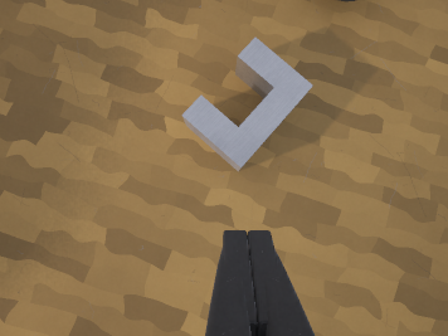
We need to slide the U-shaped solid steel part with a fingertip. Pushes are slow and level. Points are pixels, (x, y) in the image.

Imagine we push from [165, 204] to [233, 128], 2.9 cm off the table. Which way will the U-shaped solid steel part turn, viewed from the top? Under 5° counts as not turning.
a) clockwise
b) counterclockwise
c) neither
c
